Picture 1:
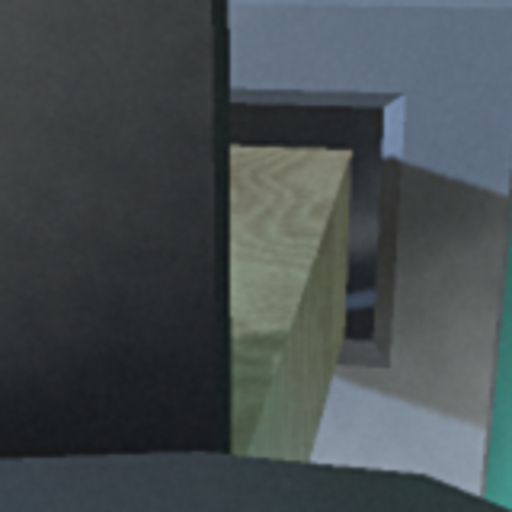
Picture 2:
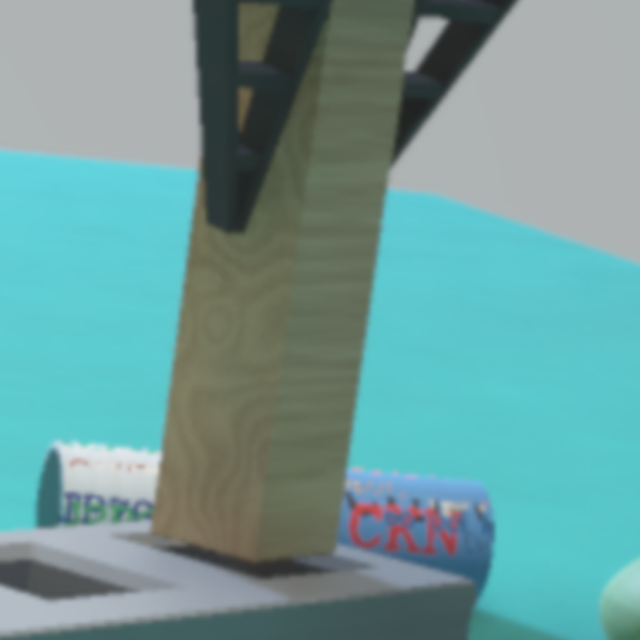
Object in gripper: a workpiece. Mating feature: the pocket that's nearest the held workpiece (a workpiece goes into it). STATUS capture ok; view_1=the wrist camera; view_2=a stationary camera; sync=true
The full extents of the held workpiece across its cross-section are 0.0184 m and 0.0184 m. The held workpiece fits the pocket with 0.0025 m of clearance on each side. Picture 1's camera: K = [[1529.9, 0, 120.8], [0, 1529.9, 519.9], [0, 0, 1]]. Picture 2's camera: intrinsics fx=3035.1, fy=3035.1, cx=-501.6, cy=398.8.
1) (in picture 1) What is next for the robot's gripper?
It's lined up and straight, so guide it straight in.
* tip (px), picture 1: (251, 239)
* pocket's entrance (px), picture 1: (253, 230)
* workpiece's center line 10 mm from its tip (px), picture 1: (232, 281)
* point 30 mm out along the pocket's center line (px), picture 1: (191, 370)
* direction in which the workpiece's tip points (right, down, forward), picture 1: [0.24, -0.53, 0.81]
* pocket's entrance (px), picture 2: (243, 551)
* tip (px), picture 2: (242, 544)
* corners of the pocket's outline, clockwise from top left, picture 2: (125, 537), (228, 528), (361, 565), (258, 575)
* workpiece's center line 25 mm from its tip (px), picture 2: (266, 370)
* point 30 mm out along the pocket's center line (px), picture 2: (272, 343)
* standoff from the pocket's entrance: 1 mm
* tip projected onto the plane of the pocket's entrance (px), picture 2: (241, 551)
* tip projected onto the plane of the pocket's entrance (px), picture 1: (253, 235)
